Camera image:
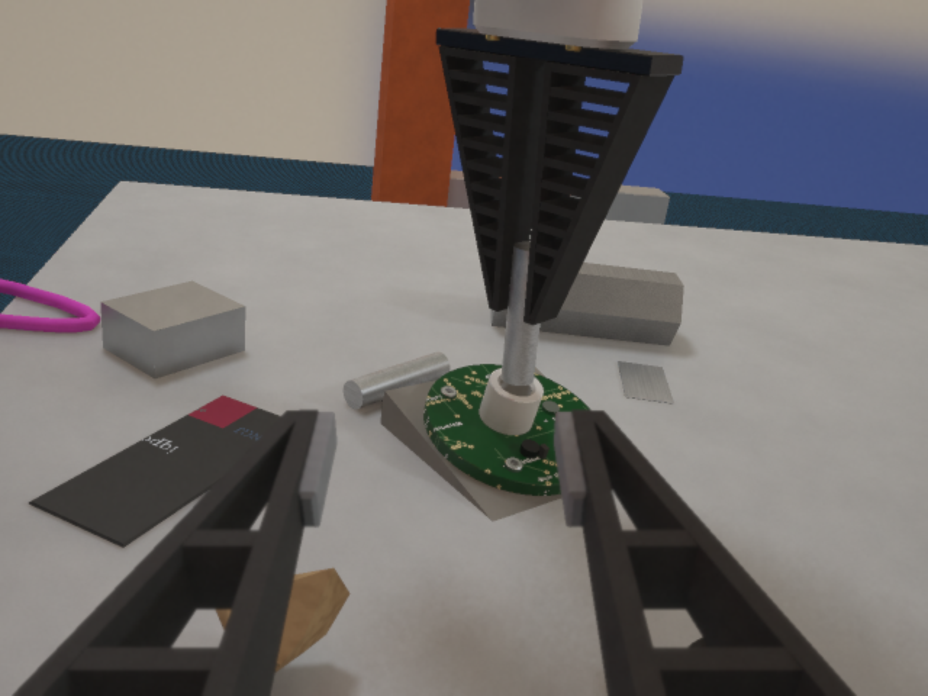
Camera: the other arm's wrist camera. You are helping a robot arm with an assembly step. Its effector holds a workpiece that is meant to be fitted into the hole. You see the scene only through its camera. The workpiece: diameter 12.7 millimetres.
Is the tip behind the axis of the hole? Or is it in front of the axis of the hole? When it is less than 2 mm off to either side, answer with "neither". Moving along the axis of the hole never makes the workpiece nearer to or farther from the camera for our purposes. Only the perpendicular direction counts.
neither
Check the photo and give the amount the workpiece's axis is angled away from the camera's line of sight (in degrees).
66°
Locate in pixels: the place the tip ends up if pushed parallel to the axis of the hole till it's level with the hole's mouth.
x=515, y=384
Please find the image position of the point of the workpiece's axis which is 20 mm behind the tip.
x=522, y=330
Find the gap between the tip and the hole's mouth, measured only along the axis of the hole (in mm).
3.1 mm
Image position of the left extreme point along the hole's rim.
x=501, y=378
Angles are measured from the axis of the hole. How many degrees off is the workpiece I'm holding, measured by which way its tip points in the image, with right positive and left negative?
12°
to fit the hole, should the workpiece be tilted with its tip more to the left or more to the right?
left
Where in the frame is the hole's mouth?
x=516, y=384
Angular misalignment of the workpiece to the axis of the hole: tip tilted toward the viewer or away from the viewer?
Toward
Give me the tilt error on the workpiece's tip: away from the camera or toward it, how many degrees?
Toward the camera, 8°
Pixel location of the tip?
x=517, y=378
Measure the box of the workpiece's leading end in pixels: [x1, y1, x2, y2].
[501, 371, 533, 385]
